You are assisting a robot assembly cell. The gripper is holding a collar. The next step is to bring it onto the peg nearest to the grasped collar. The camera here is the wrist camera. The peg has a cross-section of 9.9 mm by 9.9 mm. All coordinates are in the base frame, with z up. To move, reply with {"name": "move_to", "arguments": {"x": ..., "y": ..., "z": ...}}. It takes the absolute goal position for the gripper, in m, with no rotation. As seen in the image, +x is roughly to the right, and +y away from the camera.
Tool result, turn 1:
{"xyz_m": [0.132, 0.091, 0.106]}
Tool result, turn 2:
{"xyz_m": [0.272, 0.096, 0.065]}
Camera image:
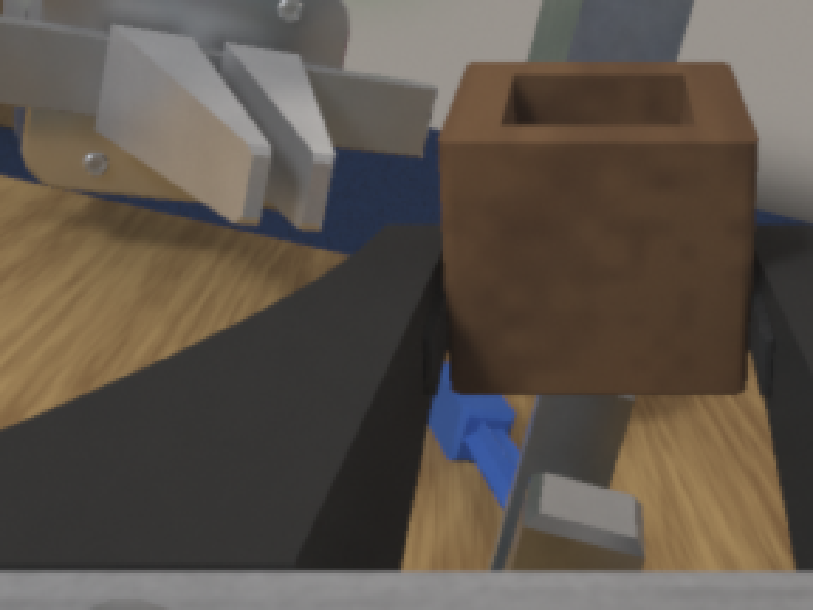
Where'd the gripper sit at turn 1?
[0.132, 0.091, 0.106]
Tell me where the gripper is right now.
[0.272, 0.096, 0.065]
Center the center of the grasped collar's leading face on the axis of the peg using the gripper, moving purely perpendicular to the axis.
{"name": "move_to", "arguments": {"x": 0.275, "y": 0.091, "z": 0.065}}
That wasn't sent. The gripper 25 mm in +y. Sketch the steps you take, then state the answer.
Now at [0.272, 0.096, 0.065]
Move by [0.000, 0.025, 0.000]
x: 0.272 + 0.000 = 0.272
y: 0.096 + 0.025 = 0.121
z: 0.065 + 0.000 = 0.065
Answer: {"name": "move_to", "arguments": {"x": 0.272, "y": 0.121, "z": 0.065}}
